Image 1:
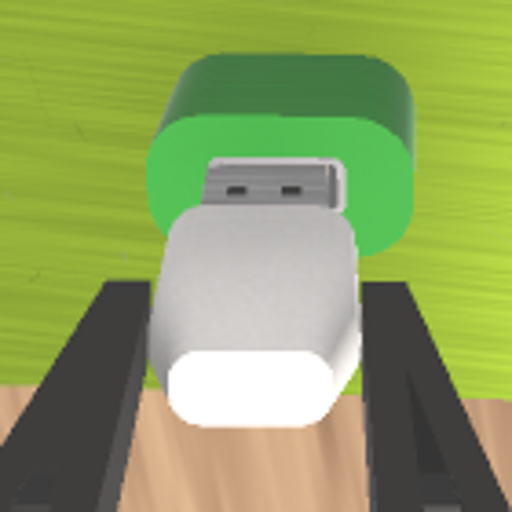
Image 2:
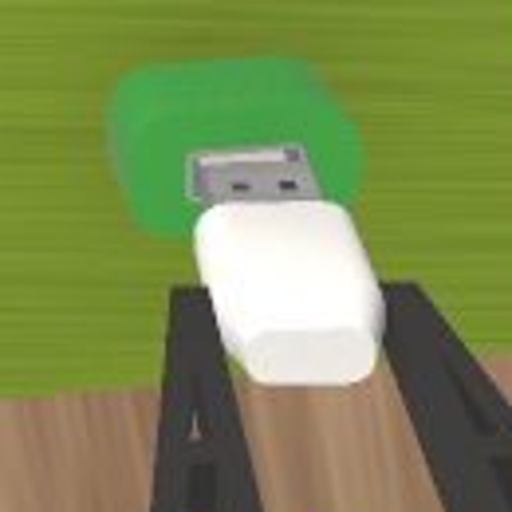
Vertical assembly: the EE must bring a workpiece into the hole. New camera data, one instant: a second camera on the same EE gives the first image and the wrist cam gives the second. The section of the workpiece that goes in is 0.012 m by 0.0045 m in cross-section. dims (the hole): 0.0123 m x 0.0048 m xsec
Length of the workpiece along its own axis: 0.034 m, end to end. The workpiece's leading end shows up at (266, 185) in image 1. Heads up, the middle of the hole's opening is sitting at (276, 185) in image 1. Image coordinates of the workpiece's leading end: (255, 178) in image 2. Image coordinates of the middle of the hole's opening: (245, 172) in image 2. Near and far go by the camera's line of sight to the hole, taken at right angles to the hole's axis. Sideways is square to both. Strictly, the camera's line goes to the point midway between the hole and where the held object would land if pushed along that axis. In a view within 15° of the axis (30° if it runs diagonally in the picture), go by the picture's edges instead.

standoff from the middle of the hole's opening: 1 mm
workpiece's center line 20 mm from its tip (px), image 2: (286, 276)
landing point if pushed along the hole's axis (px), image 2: (253, 175)
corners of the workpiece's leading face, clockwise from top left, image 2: (203, 161), (308, 160), (306, 194), (202, 196)
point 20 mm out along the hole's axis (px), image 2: (290, 256)
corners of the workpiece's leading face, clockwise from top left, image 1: (207, 164), (326, 165), (325, 206), (207, 206)
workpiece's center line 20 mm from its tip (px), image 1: (258, 292)
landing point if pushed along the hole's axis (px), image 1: (267, 181)

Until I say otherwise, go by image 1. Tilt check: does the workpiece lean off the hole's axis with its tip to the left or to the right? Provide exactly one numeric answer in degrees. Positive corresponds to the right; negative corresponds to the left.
-3.7

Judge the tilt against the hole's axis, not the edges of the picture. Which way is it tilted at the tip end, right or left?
left
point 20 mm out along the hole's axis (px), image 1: (252, 306)

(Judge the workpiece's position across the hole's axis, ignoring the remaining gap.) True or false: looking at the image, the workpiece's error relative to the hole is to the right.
False

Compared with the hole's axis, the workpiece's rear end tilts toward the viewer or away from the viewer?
toward

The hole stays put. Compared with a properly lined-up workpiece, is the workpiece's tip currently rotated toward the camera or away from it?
The tip is rotated 5.1° away from the camera.

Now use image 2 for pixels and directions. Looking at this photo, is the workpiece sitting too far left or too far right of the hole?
It's sitting too far right.

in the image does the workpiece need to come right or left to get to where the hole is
left

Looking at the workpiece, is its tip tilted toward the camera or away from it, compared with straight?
toward

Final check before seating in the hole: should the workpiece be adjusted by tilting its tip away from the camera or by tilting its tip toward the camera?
It should be adjusted by tilting its tip 1.7° away from the camera.
